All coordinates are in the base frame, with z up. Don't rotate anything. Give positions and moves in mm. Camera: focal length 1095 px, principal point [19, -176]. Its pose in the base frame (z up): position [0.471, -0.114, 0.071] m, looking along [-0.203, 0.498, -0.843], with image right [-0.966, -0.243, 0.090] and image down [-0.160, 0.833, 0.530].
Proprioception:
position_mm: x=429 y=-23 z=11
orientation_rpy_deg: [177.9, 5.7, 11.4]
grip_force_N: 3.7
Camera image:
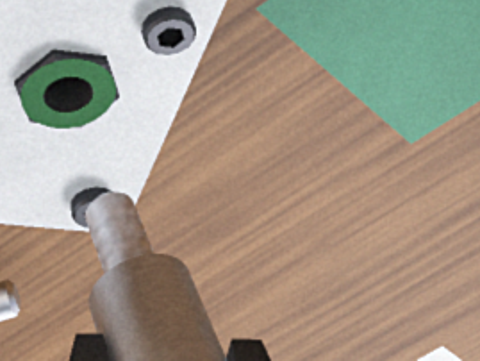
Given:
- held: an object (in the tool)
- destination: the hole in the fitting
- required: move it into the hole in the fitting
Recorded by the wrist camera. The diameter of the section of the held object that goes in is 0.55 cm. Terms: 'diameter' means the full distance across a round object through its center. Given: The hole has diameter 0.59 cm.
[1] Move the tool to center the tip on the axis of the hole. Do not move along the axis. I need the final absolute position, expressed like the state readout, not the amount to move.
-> x=432 y=-25 z=11

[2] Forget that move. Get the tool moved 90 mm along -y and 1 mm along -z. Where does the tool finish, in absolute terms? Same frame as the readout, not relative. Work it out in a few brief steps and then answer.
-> Now at x=429 y=-23 z=11
Move by x=0 y=-90 z=-1
x: 429 + 0 = 429
y: -23 - 90 = -113
z: 11 - 1 = 10
Answer: x=429 y=-113 z=10
